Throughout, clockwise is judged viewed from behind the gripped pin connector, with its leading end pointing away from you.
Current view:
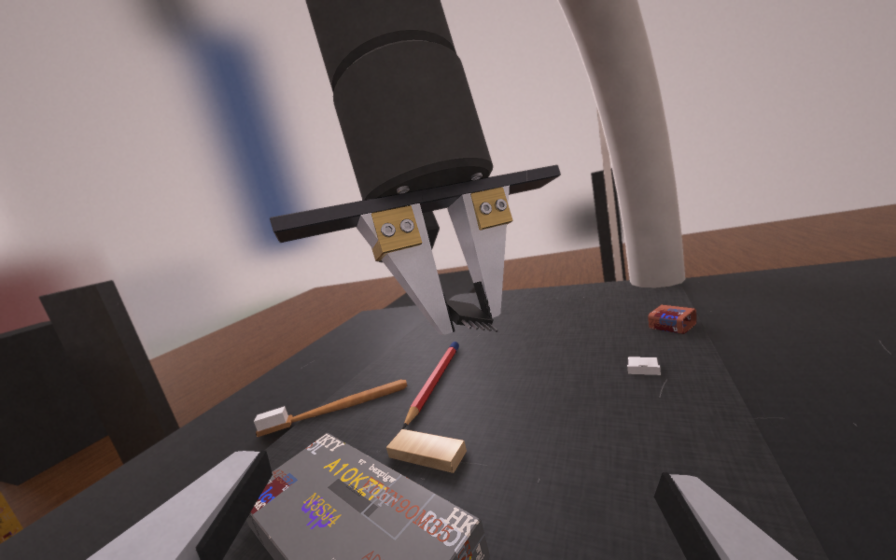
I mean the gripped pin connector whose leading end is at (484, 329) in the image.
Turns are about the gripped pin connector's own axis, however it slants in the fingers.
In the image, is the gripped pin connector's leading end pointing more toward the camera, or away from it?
Toward
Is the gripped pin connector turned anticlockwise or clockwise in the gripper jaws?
Anticlockwise
